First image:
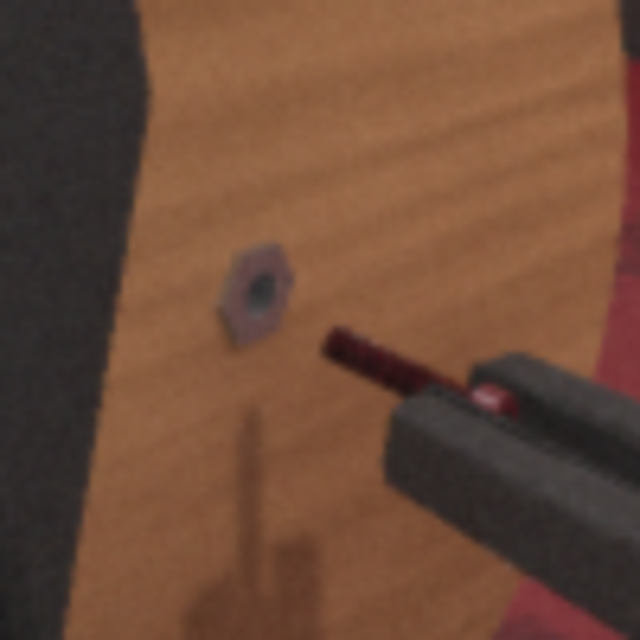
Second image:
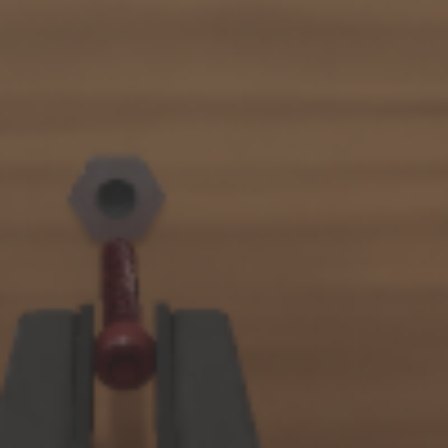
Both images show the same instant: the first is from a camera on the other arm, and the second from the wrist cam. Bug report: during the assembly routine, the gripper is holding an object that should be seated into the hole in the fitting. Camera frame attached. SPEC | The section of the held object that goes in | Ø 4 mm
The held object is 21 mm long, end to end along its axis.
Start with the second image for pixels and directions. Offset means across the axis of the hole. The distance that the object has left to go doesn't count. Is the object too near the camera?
No

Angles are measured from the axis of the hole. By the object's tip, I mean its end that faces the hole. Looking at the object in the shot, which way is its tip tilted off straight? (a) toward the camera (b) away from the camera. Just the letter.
a

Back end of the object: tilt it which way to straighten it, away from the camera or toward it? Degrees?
Toward the camera, 9°
